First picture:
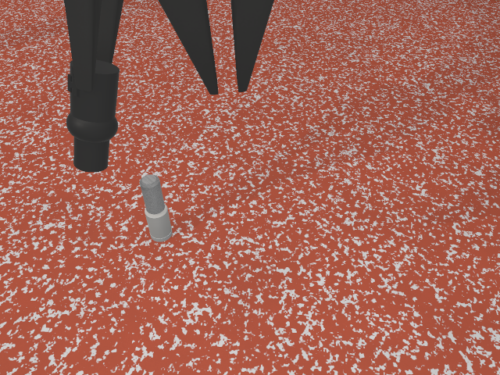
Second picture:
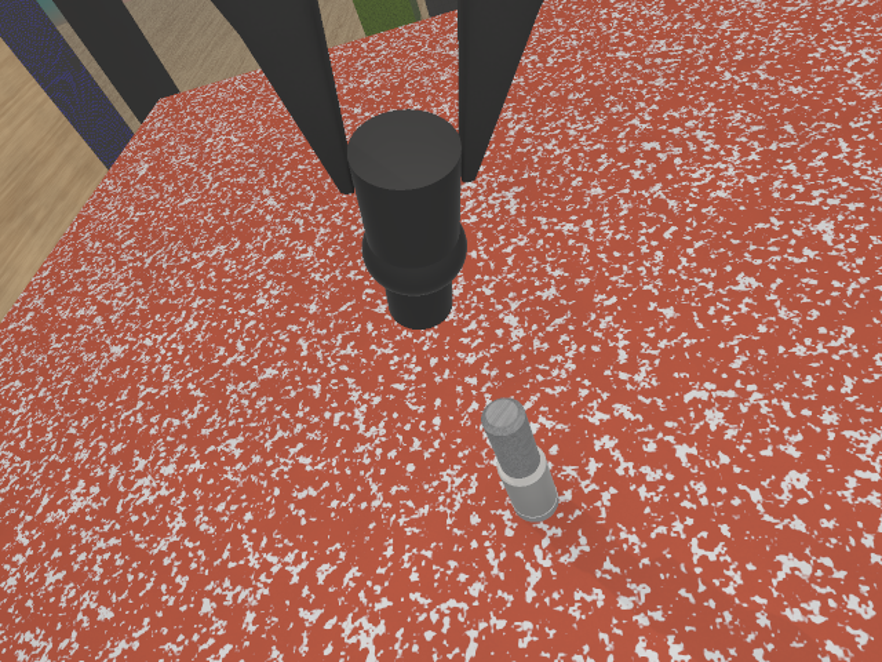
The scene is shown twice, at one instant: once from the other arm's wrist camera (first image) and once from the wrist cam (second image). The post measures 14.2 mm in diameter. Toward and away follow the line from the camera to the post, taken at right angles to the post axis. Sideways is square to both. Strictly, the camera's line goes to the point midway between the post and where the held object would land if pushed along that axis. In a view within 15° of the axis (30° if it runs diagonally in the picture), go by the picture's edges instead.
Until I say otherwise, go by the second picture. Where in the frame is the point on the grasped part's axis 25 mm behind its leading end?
(415, 253)
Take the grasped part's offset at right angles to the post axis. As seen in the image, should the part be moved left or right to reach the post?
Right
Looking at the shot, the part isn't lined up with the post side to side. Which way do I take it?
Right
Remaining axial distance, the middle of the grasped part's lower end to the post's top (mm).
27 mm
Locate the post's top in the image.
(501, 412)
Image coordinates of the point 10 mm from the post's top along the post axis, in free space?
(494, 394)
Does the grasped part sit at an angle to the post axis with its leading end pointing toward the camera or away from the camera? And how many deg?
15.5° away
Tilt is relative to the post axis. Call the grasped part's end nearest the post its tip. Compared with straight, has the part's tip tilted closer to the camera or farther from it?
Farther from the camera.
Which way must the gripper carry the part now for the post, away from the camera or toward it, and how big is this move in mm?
Toward the camera, 32 mm.
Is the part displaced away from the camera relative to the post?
Yes
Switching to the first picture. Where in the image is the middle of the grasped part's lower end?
(91, 164)
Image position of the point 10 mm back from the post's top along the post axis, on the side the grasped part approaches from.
(146, 168)
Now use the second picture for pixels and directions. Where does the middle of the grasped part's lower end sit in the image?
(420, 302)
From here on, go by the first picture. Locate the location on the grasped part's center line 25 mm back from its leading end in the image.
(92, 128)
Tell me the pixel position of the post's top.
(149, 179)
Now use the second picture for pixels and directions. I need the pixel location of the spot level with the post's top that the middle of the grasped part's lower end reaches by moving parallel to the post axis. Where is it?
(444, 354)
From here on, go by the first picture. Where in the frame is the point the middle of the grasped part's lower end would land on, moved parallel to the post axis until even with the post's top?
(101, 194)
